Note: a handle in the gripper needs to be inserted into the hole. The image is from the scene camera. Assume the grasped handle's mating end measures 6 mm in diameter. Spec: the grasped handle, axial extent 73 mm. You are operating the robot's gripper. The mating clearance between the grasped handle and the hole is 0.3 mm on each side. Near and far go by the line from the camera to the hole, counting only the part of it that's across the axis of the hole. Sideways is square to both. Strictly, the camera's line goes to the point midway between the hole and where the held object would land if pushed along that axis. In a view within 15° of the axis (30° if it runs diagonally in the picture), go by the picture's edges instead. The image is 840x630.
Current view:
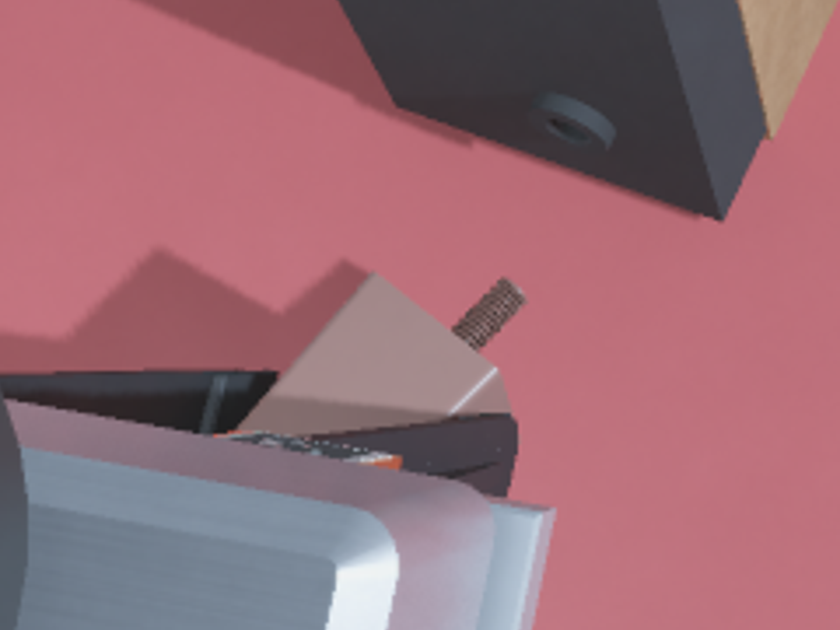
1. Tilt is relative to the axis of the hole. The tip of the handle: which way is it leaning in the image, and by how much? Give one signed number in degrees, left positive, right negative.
-17°
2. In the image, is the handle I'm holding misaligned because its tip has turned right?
Yes
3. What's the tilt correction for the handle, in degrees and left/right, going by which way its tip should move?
17° left
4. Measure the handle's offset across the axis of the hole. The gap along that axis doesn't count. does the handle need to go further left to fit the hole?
yes
